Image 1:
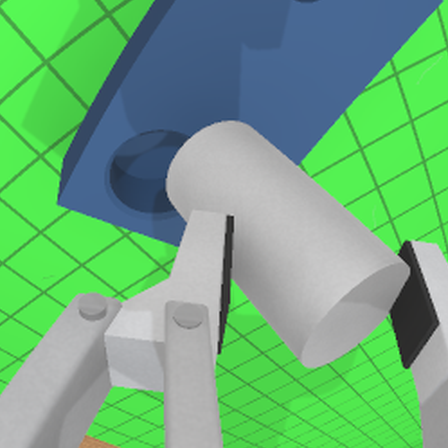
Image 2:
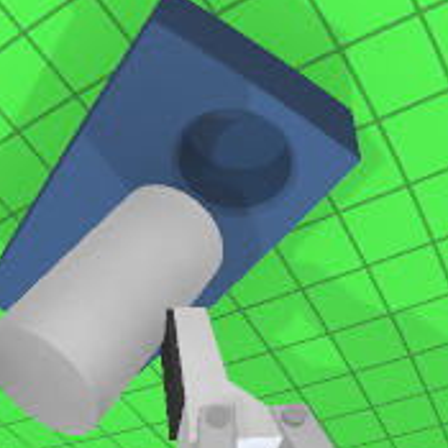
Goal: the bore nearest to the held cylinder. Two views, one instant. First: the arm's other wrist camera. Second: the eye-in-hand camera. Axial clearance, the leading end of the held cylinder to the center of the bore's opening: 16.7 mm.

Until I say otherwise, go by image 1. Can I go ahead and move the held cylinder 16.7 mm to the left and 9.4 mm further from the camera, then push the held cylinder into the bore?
No. Tilt the held cylinder's tail end 19.1° to the left and 6.1° nearer to the camera, pivoting on its tip. Then make that move, and guide it straight in.
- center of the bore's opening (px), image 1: (158, 178)
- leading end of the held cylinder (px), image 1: (216, 170)
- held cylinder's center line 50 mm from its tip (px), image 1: (337, 296)
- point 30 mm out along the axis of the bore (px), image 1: (169, 242)
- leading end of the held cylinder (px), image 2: (170, 236)
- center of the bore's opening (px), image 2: (234, 165)
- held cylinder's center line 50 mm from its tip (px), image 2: (56, 361)
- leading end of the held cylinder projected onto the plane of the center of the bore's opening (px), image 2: (178, 198)
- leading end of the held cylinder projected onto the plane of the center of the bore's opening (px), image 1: (206, 139)

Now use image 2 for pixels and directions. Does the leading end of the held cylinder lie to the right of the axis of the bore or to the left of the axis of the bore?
left

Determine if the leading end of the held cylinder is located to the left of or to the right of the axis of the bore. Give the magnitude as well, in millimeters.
left, 13.2 mm

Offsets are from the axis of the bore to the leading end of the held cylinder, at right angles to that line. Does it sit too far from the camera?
Yes.

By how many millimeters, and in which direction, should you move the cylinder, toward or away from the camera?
13.9 mm toward the camera
